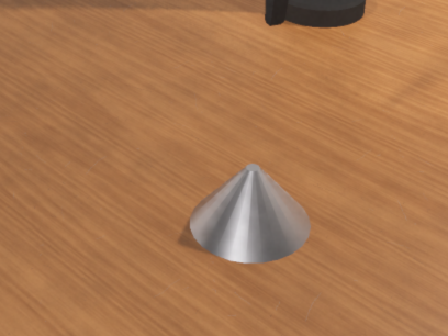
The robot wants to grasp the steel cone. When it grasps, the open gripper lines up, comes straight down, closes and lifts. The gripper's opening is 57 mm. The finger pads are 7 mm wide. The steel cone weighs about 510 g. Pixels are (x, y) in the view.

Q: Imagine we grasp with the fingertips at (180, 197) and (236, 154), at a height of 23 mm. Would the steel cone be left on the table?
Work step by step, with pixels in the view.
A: Way in: clear.
Between the pads: nothing. They close 8 mm to the side of it.
Answer: Yes
